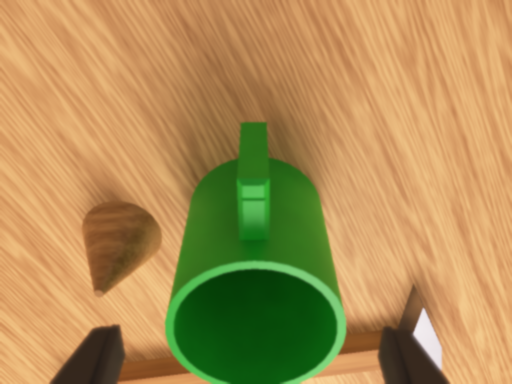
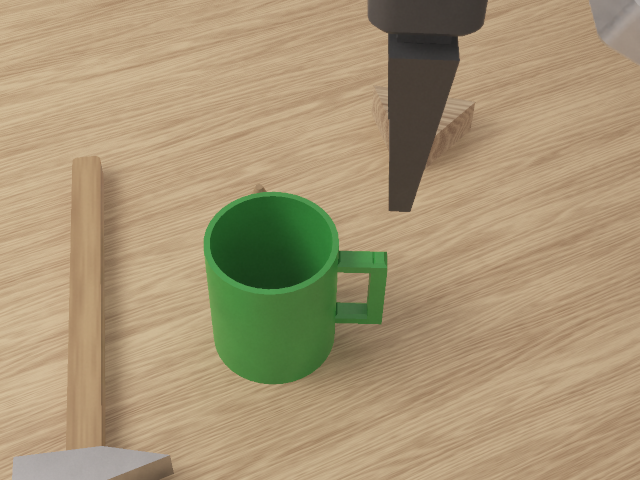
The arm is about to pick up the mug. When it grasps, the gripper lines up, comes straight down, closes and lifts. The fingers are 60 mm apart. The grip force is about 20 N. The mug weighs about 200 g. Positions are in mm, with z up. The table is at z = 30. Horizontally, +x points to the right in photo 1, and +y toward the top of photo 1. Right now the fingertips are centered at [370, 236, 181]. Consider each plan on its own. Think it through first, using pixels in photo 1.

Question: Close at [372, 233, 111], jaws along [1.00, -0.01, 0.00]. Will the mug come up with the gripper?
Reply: Open fingertips: [176, 195] and [344, 197]
Their height above the table: 81 mm
Way in: clear.
Between the pads: nothing. They close 6 mm short of it.
Answer: No.

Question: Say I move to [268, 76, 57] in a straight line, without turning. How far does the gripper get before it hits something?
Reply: Path of the gripper's tip: [251, 339] to [89, 370]
Height above the table: 151 mm to 27 mm
After 118 mm, a finger hits the mug at [201, 372].
Answer: About 118 mm
